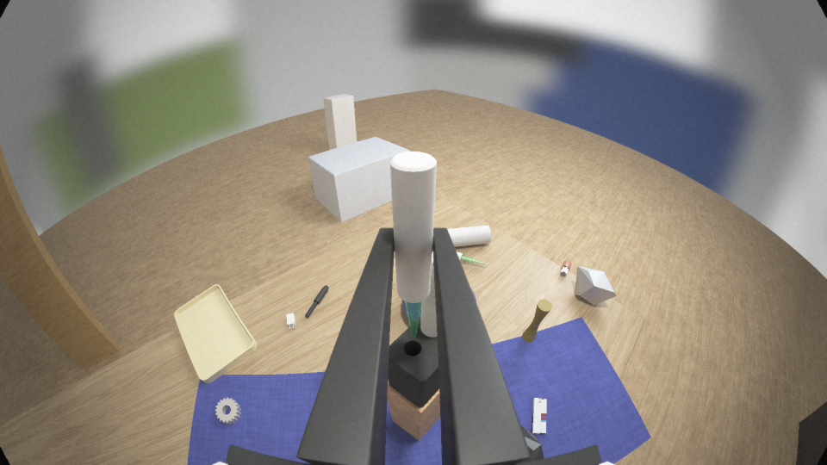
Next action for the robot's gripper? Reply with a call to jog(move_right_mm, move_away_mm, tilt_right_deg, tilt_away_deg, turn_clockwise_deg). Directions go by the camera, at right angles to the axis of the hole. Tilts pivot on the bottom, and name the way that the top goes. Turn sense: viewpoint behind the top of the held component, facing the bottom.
jog(-0.7, 0.0, 0, 1, 0)
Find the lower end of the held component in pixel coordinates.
(413, 338)
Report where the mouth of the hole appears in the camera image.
(412, 348)
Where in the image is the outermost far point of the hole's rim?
(412, 340)
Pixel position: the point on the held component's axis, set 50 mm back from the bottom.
(413, 286)
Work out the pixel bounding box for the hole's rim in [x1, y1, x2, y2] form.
[403, 340, 421, 356]
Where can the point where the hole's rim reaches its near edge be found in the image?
(412, 356)
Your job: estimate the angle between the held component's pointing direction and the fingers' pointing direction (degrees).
89°
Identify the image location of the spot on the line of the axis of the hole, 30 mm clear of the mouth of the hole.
(412, 323)
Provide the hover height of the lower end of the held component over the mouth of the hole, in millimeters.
13 mm
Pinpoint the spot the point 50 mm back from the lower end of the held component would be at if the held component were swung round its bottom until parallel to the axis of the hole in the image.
(413, 285)
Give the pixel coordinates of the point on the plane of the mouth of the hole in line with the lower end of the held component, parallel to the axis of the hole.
(413, 348)
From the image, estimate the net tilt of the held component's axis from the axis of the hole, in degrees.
1°
